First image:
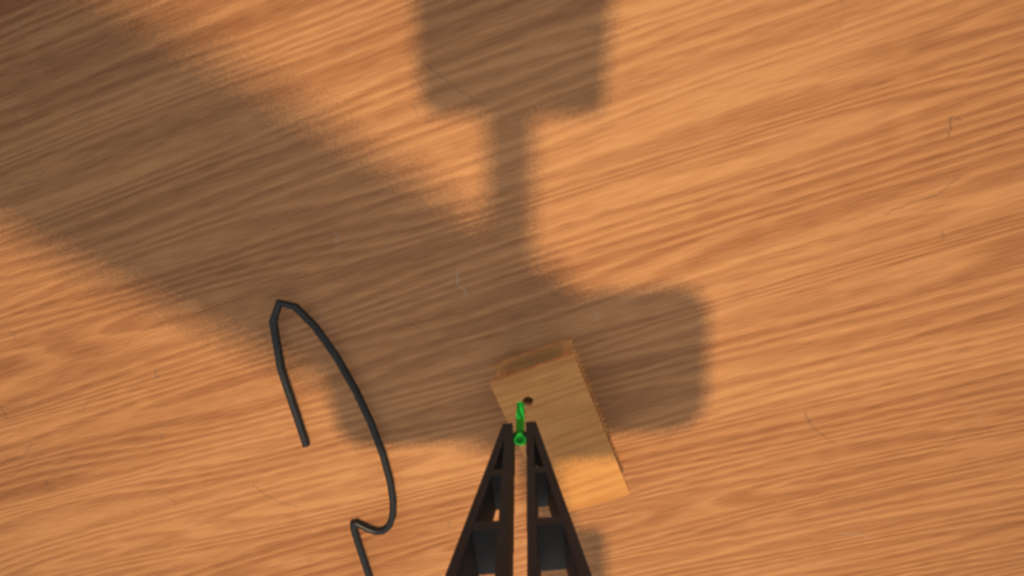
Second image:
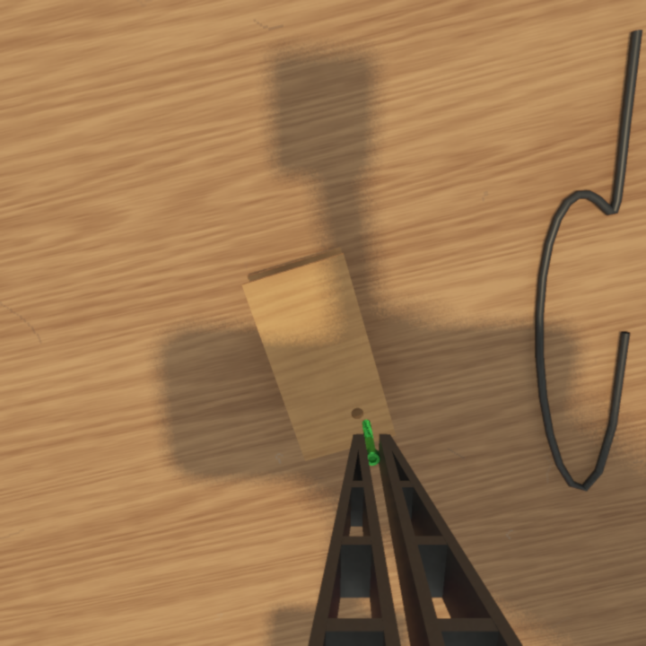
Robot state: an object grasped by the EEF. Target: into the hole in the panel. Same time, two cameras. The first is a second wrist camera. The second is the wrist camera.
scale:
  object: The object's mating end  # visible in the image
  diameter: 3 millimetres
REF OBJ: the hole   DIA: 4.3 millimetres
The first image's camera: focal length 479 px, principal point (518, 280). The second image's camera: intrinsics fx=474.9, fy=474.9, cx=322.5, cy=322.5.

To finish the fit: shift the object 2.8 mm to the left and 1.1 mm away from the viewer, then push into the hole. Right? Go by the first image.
No. That move goes the wrong way. Move the object 2.8 mm to the right and 1.1 mm away from the viewer. Then guide it straight in.
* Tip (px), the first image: (520, 404)
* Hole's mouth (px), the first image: (527, 401)
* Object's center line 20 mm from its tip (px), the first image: (520, 437)
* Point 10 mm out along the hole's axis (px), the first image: (527, 417)
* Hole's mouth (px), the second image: (357, 413)
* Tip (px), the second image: (366, 422)
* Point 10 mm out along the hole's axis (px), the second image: (360, 428)
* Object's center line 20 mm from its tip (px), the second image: (372, 457)
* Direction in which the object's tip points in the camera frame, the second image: [0.00, -0.30, 0.95]
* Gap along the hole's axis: 4.1 mm
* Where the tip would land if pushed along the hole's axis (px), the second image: (364, 417)
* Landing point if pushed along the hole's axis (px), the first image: (520, 398)
